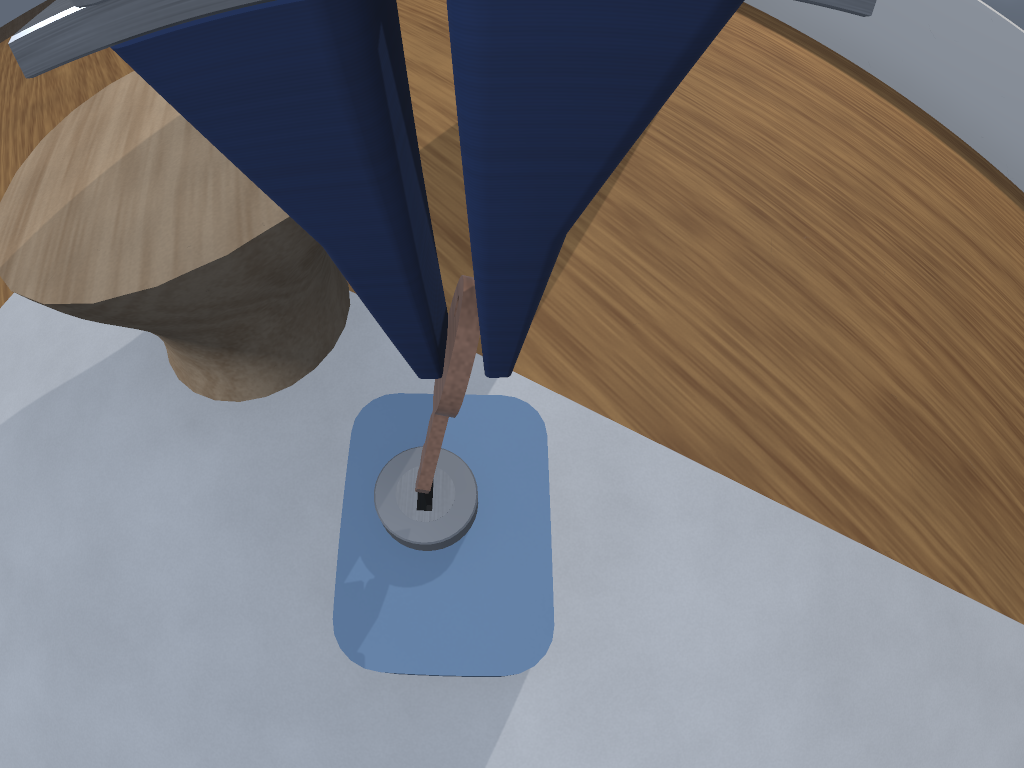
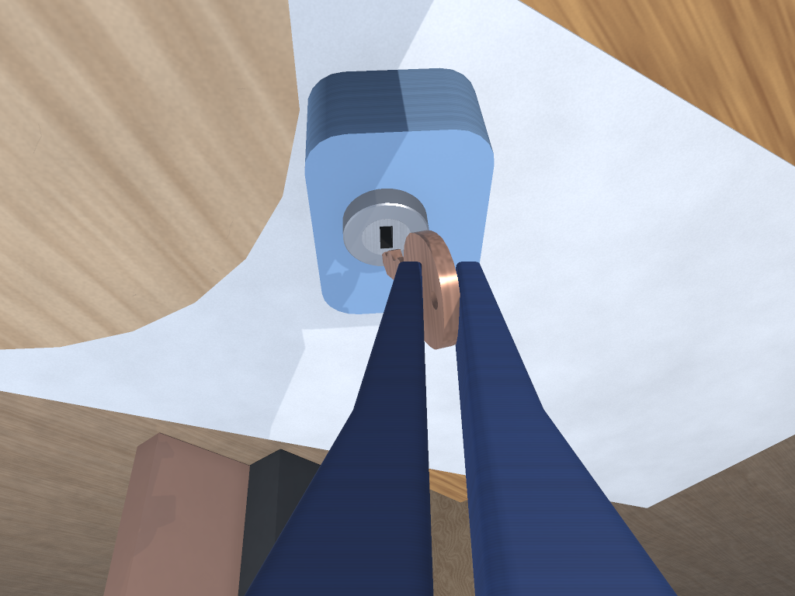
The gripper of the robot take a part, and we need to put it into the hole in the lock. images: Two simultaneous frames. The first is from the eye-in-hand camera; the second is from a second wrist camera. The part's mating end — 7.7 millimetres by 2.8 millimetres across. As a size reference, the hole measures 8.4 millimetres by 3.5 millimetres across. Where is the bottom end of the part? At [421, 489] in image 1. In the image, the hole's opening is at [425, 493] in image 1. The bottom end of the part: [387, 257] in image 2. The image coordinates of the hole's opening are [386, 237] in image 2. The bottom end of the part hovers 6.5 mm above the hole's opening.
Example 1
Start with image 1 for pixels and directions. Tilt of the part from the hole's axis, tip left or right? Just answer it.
left
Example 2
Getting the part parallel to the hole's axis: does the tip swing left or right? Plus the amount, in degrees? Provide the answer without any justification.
right, 22.1°
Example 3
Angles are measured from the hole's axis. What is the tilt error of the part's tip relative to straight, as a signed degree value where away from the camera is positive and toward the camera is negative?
-27.7°
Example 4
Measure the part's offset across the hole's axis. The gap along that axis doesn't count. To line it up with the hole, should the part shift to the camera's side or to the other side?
the other side
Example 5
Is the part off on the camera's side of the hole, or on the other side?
the camera's side
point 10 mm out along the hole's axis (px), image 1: [421, 477]
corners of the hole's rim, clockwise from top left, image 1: [418, 475], [433, 476], [432, 511], [416, 510]
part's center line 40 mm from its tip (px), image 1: [464, 318]
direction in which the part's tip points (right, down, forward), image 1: [-0.27, 0.87, 0.42]
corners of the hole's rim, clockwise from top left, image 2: [379, 226], [392, 225], [392, 247], [380, 248]
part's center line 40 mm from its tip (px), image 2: [439, 296]
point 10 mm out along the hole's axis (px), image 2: [388, 263]
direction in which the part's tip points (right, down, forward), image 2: [-0.29, -0.26, 0.92]
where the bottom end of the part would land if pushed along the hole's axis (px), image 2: [385, 240]
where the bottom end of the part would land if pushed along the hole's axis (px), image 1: [424, 498]
